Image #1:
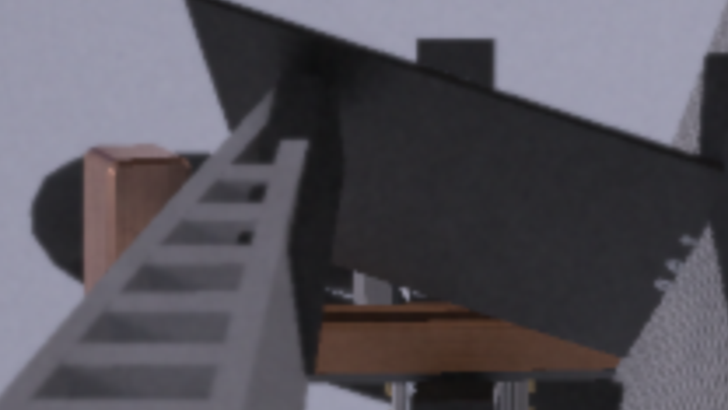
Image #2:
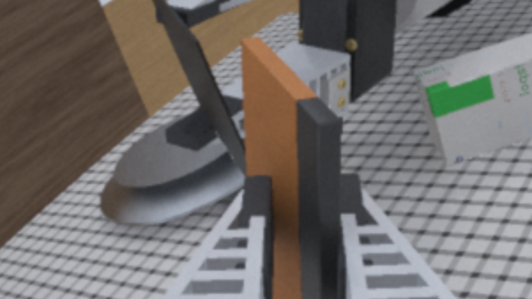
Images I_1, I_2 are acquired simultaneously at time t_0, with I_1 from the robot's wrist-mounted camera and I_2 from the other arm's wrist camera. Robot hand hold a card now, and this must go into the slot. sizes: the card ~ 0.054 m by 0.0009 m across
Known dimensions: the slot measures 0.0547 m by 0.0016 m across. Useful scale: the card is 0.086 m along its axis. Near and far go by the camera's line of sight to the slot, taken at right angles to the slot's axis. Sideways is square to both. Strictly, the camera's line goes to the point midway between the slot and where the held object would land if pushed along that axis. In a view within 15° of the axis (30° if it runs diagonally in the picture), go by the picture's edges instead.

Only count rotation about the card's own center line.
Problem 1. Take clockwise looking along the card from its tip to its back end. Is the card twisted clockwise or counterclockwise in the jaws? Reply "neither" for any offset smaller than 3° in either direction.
counterclockwise
